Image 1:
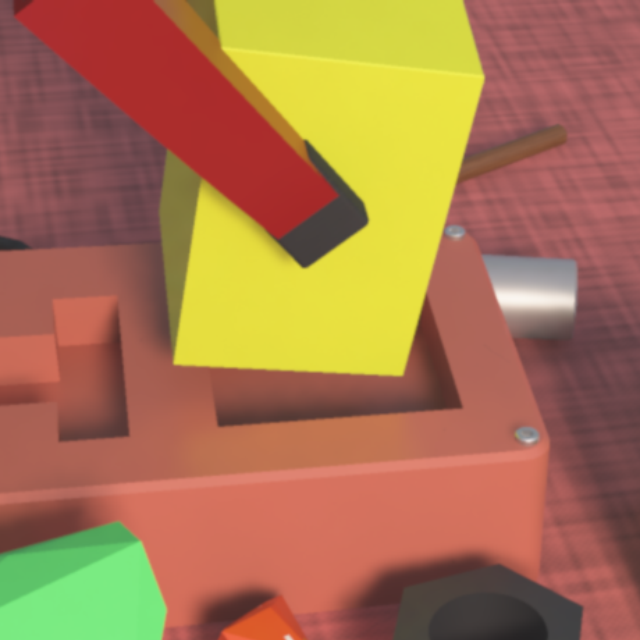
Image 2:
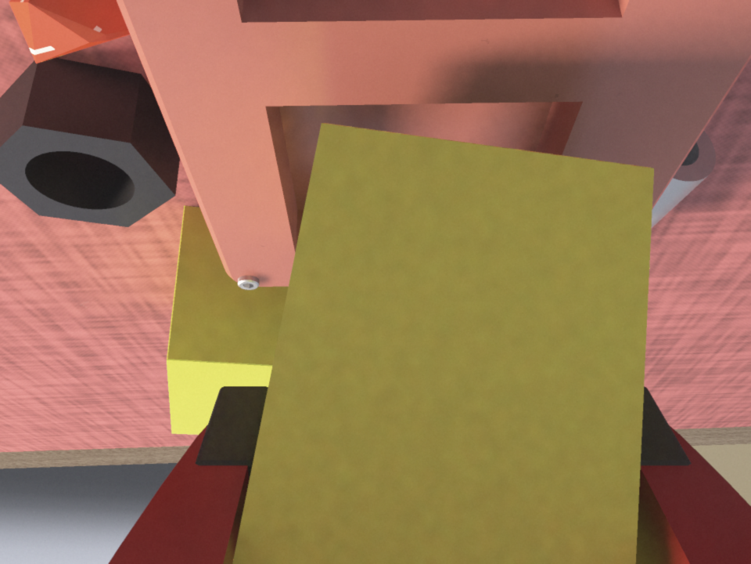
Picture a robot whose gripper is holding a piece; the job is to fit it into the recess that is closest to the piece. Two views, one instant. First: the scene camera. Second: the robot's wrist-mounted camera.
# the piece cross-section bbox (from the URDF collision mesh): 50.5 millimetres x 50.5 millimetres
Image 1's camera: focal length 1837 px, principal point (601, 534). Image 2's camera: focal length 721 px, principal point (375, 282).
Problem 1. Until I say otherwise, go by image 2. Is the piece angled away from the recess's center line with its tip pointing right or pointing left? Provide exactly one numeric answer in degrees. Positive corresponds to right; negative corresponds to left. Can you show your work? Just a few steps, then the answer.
Tip at (467, 209)
50 mm back along its center line: (431, 488)
If it were straight, that would be at (491, 486)
The difference has a component of 60.6 px left
At about 6.31 px/mm, that's 60.6 / 6.31 = 9.6 mm
Its tail end leans asin(9.6 / 50) = 11° that way, so its tip points right
Answer: 11

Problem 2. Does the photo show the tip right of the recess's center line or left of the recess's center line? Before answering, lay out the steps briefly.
Tip at (467, 209), recess at (416, 192)
Gap along the axis ≈ 10.4 mm
Pushed straight in, it lands at (462, 163)
Its miss has a component of 48.6 px right
Scale that way ≈ 5.1 px/mm
Offset = 48.6 / 5.1 = 9.5 mm
Answer: right

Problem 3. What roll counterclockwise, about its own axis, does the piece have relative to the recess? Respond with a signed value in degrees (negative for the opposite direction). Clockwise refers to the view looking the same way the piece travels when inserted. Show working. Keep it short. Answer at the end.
Across its tip, its midline runs from (332, 190) to (604, 229)
Matched to the recess, that would run from (332, 190) to (604, 229)
So it's rolled about 0°
Answer: 0

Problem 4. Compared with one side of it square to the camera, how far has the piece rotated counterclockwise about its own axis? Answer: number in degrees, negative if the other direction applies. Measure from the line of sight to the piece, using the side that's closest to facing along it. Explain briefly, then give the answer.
Across its tip, its midline runs from (332, 190) to (604, 229)
Square to the camera, that would run from (333, 194) to (606, 226)
So it's rolled about 4° clockwise
Answer: -4

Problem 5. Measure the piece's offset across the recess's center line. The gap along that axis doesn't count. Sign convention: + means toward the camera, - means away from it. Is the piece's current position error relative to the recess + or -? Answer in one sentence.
The error is +.

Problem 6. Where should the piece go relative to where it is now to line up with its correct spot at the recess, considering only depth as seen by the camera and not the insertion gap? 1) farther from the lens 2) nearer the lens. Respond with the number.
1

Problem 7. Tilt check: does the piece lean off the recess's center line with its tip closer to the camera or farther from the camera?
closer

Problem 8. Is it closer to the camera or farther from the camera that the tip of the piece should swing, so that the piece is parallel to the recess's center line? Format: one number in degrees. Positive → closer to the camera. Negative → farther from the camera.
-8
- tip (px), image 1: (278, 293)
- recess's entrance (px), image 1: (326, 348)
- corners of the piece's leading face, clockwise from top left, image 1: (159, 212), (372, 228), (402, 376), (173, 365)
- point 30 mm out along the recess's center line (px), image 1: (324, 235)
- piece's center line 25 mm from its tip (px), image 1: (295, 208)
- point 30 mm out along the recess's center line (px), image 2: (423, 328)
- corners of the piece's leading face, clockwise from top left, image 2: (321, 121), (654, 166), (569, 272), (339, 238)
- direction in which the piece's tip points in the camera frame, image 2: [0.16, -0.94, 0.29]
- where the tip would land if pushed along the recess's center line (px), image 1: (279, 331)

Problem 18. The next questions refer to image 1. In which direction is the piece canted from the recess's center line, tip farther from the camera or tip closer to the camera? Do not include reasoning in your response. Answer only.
farther

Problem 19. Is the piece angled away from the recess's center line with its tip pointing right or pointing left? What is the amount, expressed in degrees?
10° left

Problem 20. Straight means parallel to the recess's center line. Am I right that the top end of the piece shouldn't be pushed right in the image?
Yes
